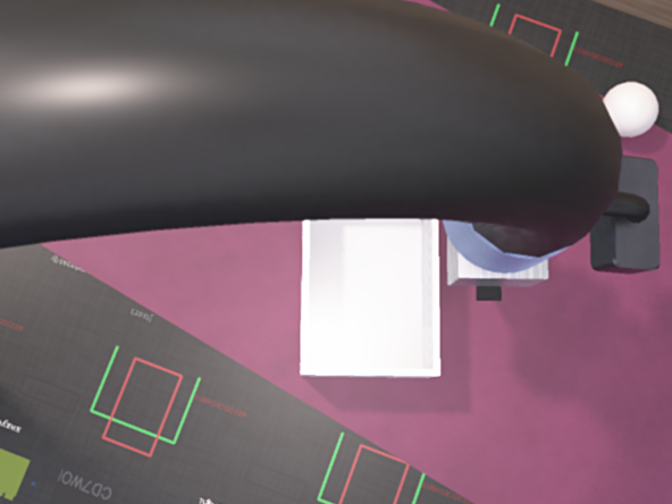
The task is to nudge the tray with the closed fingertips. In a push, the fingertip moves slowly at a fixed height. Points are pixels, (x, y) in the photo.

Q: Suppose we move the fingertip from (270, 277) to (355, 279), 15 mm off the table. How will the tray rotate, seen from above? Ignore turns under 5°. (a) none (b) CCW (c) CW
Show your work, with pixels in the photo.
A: In the photo, it goes mostly right.
The center of mass is at (366, 280).
The push's line passes through the center of mass.
Pushing right, through the center of mass, slides it with almost no turn.
Answer: a
